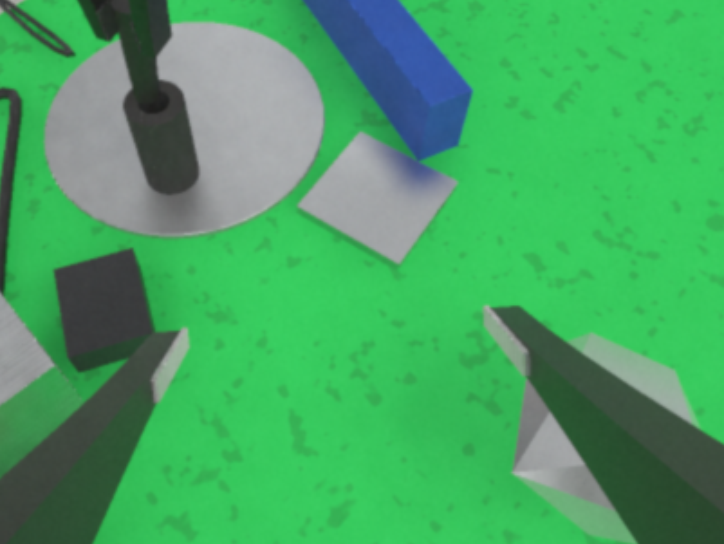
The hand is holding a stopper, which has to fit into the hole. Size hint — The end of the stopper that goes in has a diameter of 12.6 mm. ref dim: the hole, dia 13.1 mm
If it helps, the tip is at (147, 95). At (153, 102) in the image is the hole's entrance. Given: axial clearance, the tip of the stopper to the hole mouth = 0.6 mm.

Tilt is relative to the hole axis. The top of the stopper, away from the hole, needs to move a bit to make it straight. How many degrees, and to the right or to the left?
4° to the left

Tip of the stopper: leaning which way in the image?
Left

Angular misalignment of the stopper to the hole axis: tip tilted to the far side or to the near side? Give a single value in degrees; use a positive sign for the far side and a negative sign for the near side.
-3

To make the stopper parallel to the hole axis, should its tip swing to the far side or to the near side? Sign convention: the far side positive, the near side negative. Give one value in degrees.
3

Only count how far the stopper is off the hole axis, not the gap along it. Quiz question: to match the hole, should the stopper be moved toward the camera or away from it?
Toward it

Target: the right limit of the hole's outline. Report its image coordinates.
(169, 98)

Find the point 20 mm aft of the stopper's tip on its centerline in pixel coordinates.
(140, 55)

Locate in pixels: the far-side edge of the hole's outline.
(150, 90)

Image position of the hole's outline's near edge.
(156, 113)

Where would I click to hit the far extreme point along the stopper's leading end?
(144, 86)

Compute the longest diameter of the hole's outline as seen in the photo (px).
32 px

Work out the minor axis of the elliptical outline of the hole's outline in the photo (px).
23 px

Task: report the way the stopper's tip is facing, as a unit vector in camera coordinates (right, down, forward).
[-0.03, 0.59, 0.80]

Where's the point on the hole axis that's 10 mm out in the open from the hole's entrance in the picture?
(149, 84)

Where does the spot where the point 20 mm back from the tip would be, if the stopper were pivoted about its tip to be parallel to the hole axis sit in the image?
(137, 58)

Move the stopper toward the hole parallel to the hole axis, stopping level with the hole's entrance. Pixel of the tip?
(147, 96)
